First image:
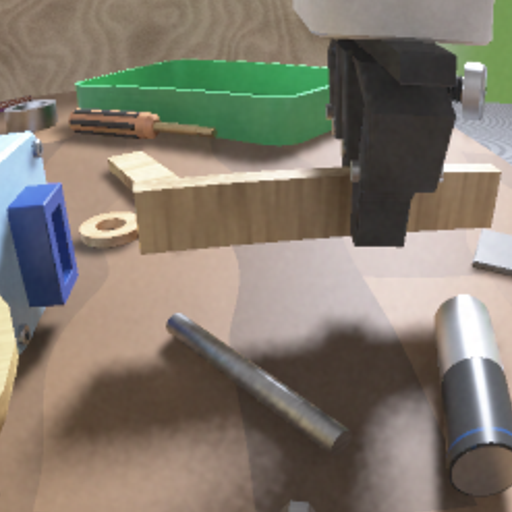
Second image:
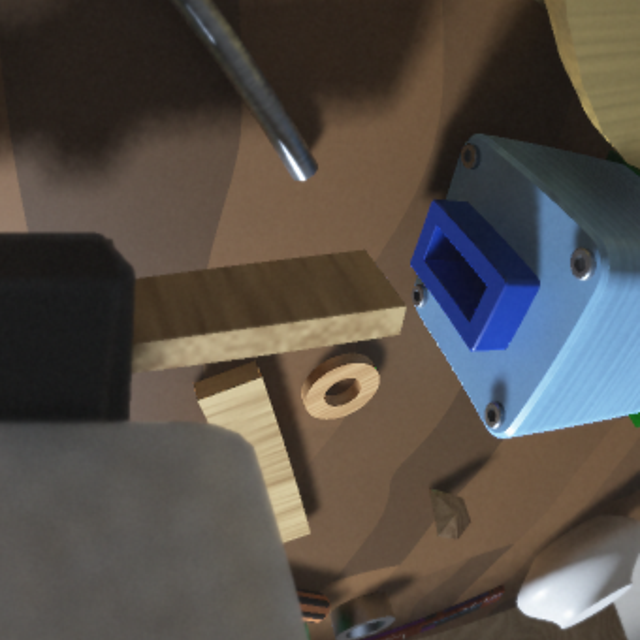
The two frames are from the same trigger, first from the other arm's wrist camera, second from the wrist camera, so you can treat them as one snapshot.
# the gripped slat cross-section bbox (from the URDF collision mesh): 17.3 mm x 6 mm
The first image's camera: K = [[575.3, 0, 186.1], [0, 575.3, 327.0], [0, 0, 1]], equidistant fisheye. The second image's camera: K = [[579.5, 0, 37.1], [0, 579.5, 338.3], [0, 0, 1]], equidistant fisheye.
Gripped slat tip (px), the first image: (136,219)
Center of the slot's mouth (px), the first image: (62,243)
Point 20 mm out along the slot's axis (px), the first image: (137,239)
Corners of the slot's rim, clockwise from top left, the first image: (60,202), (72,269), (65,284), (51,215)
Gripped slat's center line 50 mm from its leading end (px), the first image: (330,202)
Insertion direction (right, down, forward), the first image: [-0.99, 0.03, 0.10]
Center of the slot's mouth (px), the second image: (453,271)
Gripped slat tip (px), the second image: (383,290)
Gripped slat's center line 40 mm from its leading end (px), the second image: (165,319)
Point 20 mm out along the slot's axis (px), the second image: (372,270)
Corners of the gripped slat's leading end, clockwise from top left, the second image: (365,249), (407,306), (400,334), (361,276)
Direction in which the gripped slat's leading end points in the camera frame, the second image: [0.98, -0.13, -0.14]
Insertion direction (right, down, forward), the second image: [1.00, -0.03, -0.03]
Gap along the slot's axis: 20 mm
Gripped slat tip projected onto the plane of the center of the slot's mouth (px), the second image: (465,290)
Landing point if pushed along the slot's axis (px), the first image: (59,224)
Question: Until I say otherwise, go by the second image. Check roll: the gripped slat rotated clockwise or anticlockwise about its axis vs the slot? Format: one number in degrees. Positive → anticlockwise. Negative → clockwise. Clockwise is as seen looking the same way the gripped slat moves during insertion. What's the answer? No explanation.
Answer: 3
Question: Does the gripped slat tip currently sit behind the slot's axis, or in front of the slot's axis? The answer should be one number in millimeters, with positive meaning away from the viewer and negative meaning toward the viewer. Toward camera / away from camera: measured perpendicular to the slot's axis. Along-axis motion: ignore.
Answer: -4
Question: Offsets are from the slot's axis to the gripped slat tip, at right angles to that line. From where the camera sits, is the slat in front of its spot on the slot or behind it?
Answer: in front
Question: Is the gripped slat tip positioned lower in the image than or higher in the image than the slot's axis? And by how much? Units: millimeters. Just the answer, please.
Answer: Lower, 3 mm
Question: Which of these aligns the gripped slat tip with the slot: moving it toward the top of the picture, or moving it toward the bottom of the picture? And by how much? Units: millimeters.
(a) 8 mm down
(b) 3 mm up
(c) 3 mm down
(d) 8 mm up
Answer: b
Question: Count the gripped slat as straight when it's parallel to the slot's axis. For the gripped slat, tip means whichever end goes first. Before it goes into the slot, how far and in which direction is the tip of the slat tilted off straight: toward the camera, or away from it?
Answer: 6° toward the camera
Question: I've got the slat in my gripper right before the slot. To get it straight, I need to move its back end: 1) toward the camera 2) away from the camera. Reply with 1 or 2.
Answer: 1
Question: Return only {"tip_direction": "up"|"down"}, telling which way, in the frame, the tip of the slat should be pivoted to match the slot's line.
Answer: {"tip_direction": "down"}
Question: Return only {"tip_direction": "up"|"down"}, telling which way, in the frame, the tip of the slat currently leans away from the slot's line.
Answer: {"tip_direction": "up"}
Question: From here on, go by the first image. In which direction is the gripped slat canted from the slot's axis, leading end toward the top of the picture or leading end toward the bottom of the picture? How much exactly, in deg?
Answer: Down, 3°
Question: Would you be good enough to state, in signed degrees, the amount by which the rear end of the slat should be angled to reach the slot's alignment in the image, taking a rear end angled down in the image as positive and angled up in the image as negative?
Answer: +3°
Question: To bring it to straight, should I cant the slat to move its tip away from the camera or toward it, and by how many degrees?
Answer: Tip away from the camera, 8°
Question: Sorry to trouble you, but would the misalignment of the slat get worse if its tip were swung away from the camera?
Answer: No
